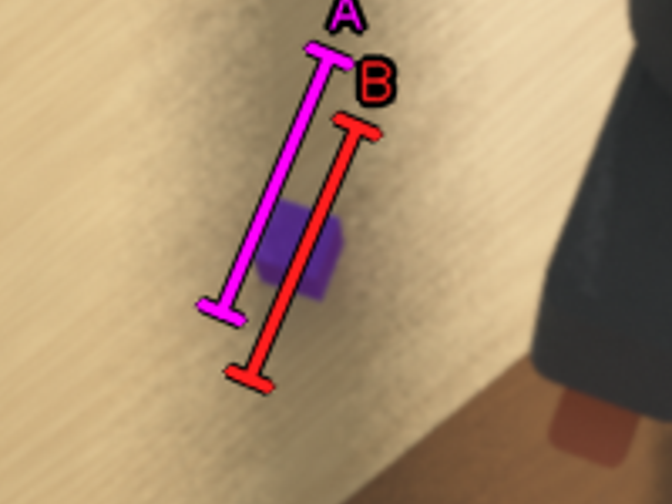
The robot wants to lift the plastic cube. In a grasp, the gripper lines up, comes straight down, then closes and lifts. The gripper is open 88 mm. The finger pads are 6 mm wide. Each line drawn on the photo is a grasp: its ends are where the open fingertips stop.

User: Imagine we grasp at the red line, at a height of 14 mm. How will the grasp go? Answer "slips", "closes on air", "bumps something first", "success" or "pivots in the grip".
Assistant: success
